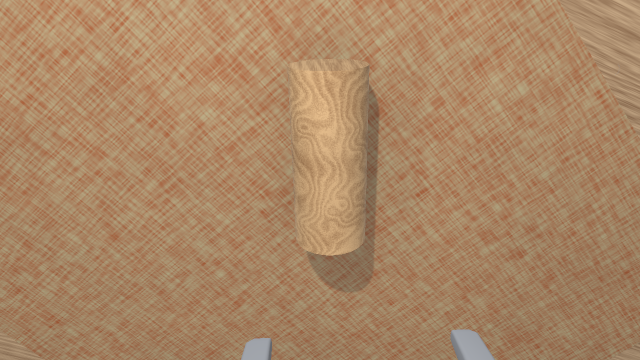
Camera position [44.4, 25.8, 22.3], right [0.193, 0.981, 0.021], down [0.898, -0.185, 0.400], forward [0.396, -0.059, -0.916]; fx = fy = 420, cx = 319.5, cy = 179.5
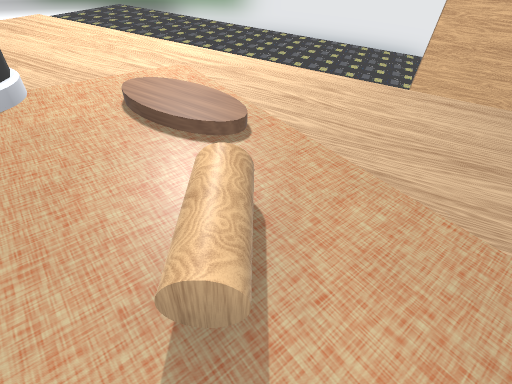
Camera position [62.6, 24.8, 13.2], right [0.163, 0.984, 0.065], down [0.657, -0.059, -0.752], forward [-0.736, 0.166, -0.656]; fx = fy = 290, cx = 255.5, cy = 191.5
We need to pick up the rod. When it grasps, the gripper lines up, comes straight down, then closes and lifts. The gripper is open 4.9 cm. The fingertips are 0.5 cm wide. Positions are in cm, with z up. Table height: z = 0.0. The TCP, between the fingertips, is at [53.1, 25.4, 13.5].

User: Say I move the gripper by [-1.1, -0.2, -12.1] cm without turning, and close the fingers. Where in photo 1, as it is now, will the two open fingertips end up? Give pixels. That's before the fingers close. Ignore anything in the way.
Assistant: [281, 155] and [374, 151]

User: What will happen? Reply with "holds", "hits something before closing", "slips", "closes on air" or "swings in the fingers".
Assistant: holds

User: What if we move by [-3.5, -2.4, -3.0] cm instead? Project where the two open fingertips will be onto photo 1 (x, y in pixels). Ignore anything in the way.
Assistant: [178, 198] and [337, 192]

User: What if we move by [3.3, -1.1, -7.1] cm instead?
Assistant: [277, 283] and [384, 279]

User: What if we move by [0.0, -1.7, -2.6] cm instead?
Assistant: [229, 291] and [376, 285]

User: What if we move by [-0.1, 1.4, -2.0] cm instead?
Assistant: [318, 286] and [473, 279]

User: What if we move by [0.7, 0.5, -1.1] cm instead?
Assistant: [297, 330] and [459, 323]
